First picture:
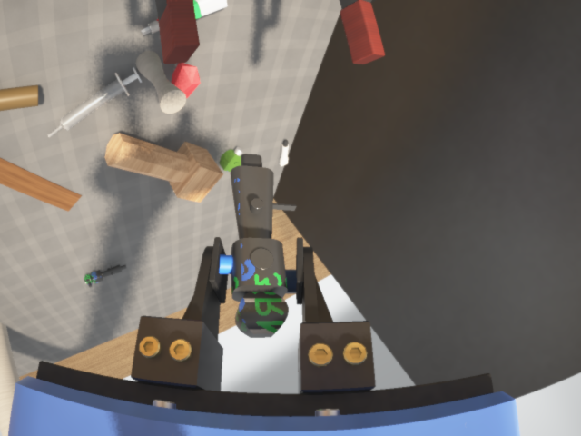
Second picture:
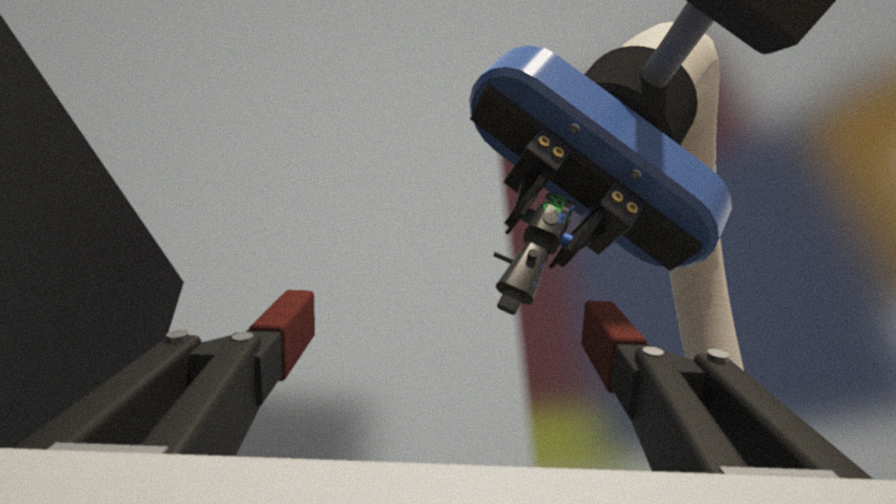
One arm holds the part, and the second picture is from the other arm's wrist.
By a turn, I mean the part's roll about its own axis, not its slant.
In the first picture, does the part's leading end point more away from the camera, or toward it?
away
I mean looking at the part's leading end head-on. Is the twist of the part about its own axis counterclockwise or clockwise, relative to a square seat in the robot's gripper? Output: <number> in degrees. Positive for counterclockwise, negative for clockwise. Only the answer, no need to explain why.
15
